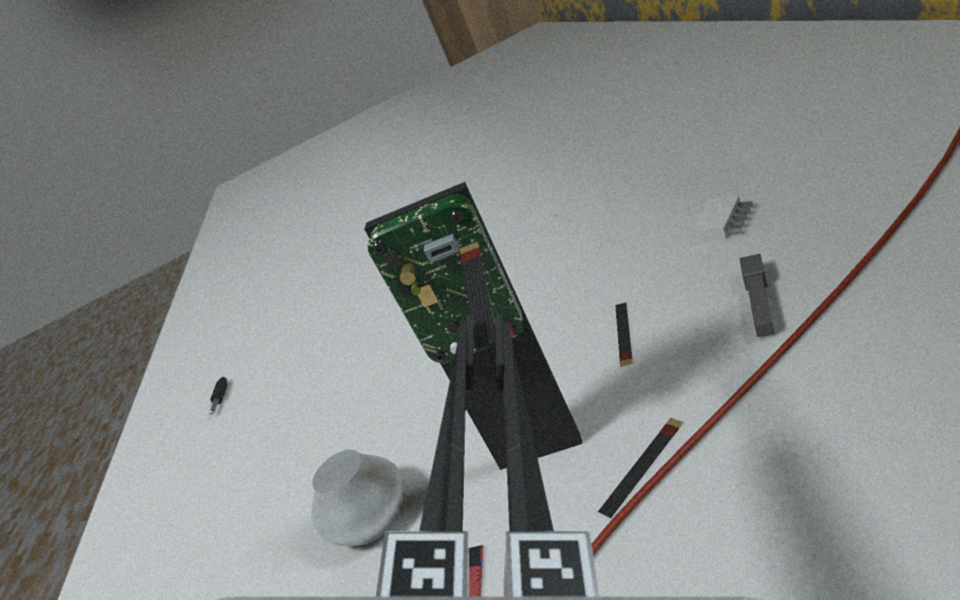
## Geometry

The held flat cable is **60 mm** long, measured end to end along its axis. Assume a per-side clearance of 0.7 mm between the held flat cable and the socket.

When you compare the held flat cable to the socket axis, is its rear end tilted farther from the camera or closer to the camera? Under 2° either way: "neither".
farther

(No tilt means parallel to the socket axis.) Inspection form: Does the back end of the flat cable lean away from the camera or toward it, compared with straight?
The back end leans 4° away from the camera.
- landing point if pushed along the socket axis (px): (469, 244)

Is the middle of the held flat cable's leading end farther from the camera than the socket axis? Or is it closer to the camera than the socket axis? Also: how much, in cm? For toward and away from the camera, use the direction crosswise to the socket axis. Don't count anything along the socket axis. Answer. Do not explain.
closer, 0.34 cm

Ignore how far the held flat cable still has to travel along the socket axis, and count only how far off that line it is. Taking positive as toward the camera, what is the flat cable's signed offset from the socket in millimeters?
+3.4 mm

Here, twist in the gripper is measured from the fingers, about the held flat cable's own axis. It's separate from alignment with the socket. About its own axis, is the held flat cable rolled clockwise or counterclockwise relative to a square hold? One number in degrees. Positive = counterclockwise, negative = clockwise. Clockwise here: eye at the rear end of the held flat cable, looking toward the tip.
21
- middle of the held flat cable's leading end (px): (469, 246)

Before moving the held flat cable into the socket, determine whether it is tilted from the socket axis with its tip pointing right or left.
left

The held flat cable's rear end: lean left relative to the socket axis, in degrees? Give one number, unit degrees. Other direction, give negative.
-5
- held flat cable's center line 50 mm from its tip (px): (483, 326)
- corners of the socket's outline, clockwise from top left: (430, 253), (450, 245), (452, 249), (432, 257)
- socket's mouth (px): (441, 251)
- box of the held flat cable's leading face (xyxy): [459, 241, 478, 250]
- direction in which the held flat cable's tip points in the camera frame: [-0.10, -0.57, 0.82]
